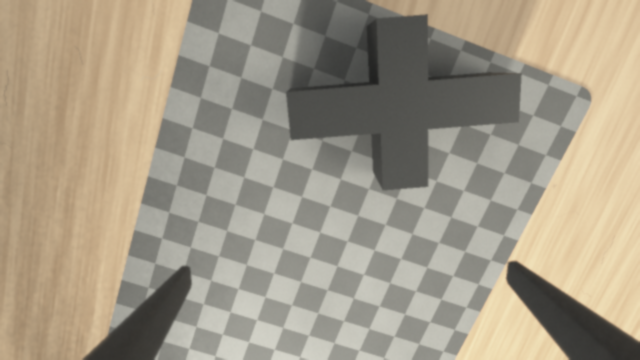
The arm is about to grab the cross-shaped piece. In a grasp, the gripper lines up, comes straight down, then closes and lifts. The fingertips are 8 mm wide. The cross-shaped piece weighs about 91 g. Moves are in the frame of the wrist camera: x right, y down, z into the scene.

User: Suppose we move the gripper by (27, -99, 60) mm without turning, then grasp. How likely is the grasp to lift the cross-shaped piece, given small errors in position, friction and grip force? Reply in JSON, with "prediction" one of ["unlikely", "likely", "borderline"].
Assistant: {"prediction": "likely"}
